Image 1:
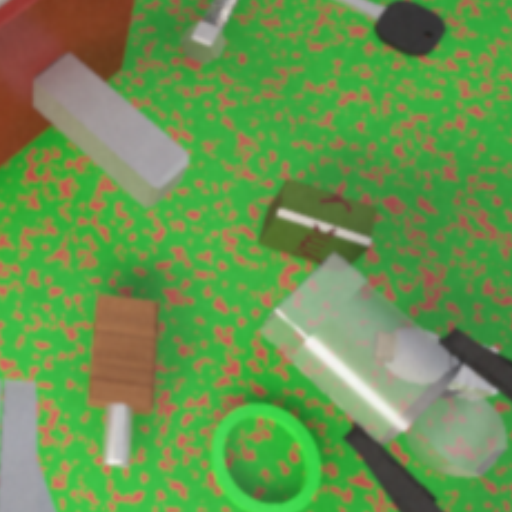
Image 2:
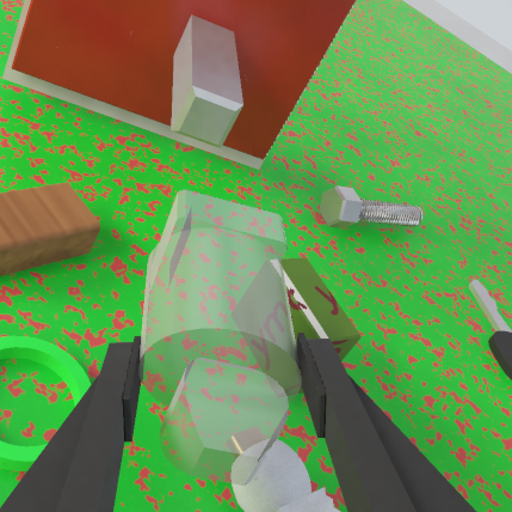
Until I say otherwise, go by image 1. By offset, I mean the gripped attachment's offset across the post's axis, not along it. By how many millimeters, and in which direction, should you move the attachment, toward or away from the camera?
6.9 mm toward the camera

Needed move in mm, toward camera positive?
6.9 mm

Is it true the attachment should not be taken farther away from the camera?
Yes

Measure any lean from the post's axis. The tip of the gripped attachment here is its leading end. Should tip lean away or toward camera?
toward

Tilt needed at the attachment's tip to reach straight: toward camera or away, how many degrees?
Toward, 3°
